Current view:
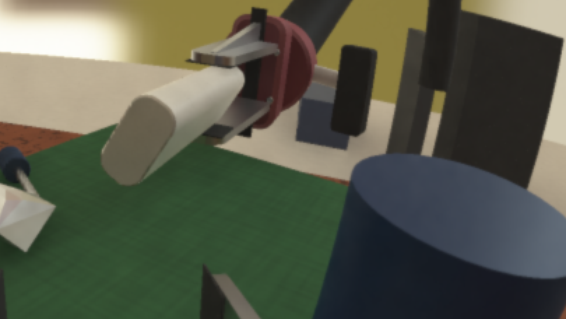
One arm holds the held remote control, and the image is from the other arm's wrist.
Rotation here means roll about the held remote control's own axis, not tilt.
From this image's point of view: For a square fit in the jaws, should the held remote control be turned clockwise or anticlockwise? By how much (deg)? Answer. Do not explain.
anticlockwise, 27.4 deg

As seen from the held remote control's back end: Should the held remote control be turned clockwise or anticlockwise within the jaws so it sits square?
clockwise

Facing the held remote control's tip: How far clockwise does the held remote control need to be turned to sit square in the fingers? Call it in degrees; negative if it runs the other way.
-27.4

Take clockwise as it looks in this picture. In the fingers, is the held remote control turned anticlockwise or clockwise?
clockwise
